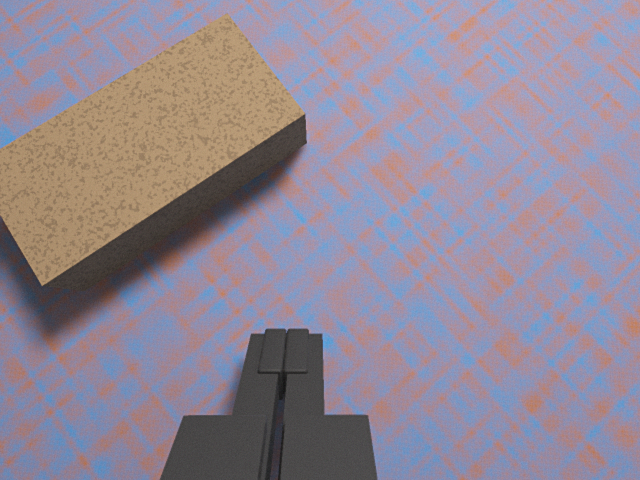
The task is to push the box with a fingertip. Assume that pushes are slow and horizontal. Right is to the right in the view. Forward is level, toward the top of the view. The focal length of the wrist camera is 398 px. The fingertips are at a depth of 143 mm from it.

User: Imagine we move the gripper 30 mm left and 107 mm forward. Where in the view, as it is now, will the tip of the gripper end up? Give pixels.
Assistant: [218, 74]

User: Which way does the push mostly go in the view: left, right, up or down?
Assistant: up

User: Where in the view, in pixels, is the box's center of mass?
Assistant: [155, 153]

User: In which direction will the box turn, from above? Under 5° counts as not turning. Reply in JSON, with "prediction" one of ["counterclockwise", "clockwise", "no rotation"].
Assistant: {"prediction": "counterclockwise"}

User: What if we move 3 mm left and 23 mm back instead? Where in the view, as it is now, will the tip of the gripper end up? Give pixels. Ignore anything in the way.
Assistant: [276, 411]

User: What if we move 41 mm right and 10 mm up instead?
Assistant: [408, 343]
